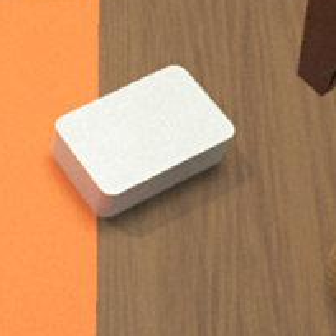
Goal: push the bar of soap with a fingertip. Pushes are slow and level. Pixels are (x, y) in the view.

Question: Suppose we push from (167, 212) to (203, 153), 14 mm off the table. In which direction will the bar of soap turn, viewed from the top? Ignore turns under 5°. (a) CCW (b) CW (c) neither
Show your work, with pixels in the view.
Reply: In the view, it goes mostly up.
The center of mass is at (140, 140).
The push's line passes right of the center of mass.
Pushing up, right of the center of mass, turns it counterclockwise.
Answer: a
